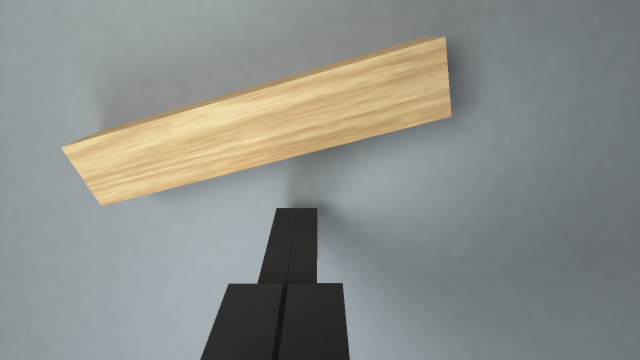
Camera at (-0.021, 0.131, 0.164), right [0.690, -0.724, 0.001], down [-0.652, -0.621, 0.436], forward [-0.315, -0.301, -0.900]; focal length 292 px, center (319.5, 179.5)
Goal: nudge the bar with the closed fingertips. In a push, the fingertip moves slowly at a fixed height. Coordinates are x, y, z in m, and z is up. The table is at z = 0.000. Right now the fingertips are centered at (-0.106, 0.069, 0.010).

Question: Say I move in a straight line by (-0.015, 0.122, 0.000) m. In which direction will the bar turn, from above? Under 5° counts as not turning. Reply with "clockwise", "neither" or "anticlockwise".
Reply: clockwise

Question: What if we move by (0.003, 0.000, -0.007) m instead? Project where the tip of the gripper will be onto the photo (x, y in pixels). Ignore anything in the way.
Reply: (301, 213)
